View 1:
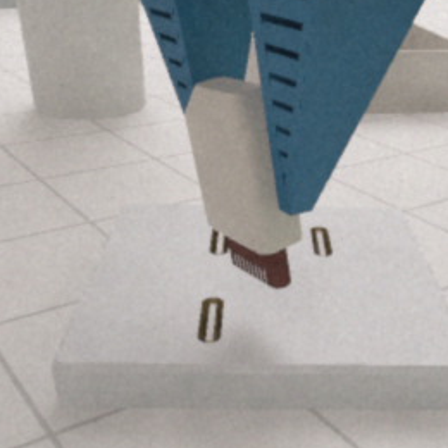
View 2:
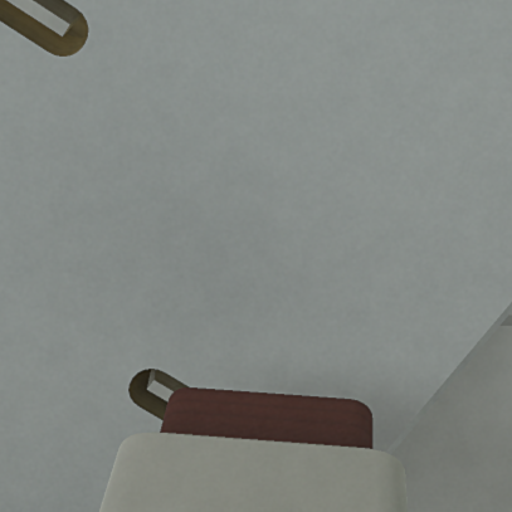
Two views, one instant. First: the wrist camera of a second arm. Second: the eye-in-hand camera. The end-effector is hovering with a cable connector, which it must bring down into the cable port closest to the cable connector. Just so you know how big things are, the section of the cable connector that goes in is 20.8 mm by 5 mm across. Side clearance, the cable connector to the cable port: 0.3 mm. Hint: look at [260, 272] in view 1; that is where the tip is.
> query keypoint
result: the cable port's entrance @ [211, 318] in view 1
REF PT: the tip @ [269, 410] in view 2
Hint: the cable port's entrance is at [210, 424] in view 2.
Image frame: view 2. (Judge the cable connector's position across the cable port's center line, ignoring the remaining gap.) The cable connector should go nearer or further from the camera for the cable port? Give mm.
Further, 10 mm.
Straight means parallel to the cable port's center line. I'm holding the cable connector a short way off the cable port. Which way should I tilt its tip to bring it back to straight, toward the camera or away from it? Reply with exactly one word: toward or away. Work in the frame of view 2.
away
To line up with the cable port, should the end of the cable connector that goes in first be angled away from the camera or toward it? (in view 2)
away
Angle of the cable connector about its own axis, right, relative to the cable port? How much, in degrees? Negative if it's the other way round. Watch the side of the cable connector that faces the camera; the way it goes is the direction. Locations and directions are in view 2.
-33
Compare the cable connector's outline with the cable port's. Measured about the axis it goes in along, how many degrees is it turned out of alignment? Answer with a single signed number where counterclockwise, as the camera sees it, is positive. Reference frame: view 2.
+33 degrees
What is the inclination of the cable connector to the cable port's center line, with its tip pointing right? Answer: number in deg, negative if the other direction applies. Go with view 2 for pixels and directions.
5
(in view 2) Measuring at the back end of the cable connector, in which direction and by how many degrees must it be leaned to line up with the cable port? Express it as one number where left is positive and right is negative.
-5°
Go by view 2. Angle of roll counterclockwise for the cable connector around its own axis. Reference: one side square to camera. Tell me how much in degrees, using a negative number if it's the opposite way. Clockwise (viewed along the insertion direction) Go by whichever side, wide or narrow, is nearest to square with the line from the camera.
5
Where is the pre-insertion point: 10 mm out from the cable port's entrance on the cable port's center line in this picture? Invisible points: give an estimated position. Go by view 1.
[209, 281]
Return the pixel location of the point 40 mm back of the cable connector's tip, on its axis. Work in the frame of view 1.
[228, 92]
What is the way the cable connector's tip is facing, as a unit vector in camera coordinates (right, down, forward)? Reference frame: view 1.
[0.14, 0.81, 0.57]
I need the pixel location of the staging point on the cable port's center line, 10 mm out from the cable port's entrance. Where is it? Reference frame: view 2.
[205, 475]
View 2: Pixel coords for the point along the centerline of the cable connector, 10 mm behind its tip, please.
[260, 481]
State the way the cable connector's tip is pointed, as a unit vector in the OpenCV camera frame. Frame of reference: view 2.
[0.10, -0.45, 0.89]
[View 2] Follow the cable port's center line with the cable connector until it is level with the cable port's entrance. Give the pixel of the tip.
[269, 350]
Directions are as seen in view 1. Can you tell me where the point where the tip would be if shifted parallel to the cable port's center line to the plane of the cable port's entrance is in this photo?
[260, 319]
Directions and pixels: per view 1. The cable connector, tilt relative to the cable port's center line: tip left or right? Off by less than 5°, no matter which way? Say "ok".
Right
